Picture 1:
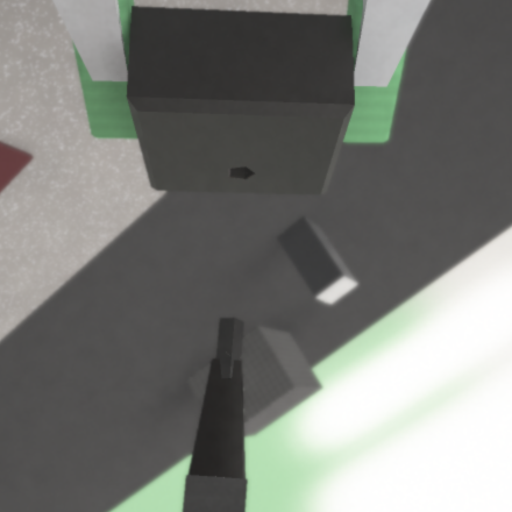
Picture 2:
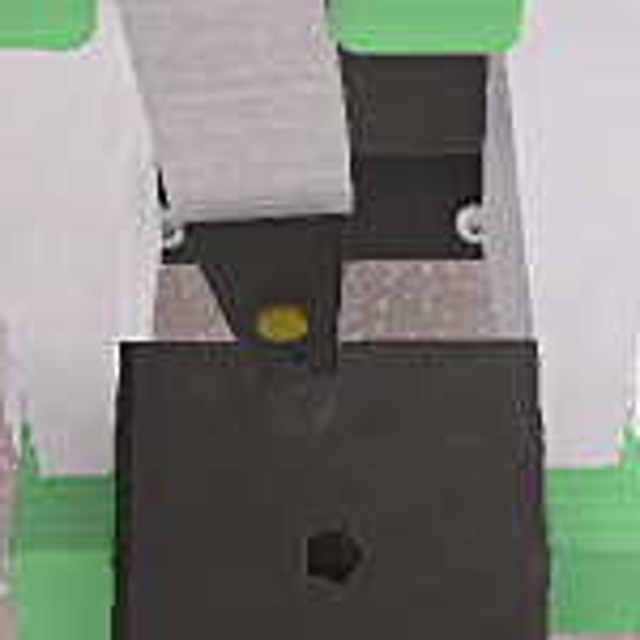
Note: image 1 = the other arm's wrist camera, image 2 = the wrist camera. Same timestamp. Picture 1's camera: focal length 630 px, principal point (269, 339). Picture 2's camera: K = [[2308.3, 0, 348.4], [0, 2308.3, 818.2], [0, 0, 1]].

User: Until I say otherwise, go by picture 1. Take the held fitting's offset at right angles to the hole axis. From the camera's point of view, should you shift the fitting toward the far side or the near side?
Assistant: The near side
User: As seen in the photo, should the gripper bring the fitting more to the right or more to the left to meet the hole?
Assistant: It should bring it more to the right.
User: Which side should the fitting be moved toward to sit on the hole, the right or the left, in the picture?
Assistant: right
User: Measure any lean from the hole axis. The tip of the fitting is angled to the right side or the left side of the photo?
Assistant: It is angled to the right side.
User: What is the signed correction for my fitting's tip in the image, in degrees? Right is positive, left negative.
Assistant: -4°
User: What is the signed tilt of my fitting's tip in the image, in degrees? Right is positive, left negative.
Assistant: 4°
